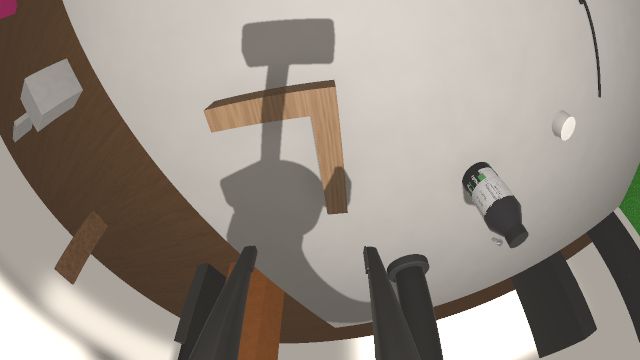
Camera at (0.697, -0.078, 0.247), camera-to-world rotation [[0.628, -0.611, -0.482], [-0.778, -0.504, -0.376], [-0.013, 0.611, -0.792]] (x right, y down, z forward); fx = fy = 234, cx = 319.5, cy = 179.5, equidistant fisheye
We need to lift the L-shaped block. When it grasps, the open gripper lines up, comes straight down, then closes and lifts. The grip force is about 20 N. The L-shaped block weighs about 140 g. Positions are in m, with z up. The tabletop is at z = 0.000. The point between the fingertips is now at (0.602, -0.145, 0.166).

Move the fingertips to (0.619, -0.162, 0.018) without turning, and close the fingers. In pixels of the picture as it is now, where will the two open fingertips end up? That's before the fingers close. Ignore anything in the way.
(308, 134) and (367, 133)

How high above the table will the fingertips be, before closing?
0.018 m

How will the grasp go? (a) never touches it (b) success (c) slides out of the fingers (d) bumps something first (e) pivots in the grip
b

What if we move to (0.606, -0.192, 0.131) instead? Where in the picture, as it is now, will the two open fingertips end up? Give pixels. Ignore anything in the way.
(319, 233) and (400, 231)

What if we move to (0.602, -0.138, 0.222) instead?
(225, 332) and (363, 339)

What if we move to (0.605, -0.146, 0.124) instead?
(270, 200) and (359, 200)

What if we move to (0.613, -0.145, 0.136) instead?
(272, 205) and (369, 205)

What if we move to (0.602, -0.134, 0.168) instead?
(239, 243) and (350, 245)

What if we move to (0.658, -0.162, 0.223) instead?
(344, 327) and (496, 301)

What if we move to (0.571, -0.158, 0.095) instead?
(268, 206) and (339, 206)

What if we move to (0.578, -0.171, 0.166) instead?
(272, 276) and (362, 276)
